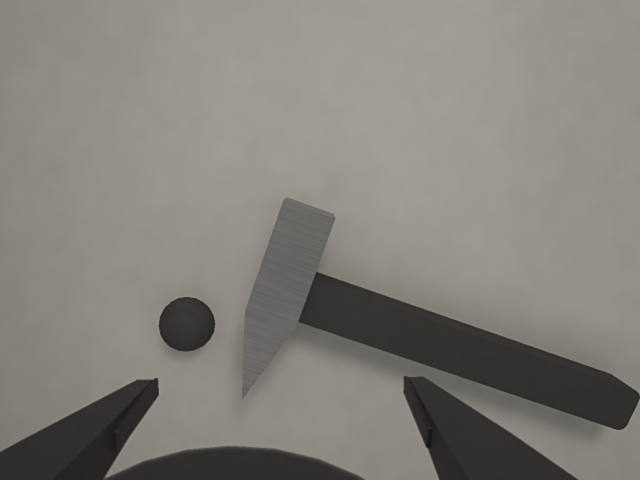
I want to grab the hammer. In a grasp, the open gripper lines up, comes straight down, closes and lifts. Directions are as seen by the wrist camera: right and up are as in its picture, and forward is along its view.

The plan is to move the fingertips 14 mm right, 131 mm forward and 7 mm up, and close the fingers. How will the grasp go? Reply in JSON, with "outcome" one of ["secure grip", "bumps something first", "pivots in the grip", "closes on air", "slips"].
{"outcome": "bumps something first"}
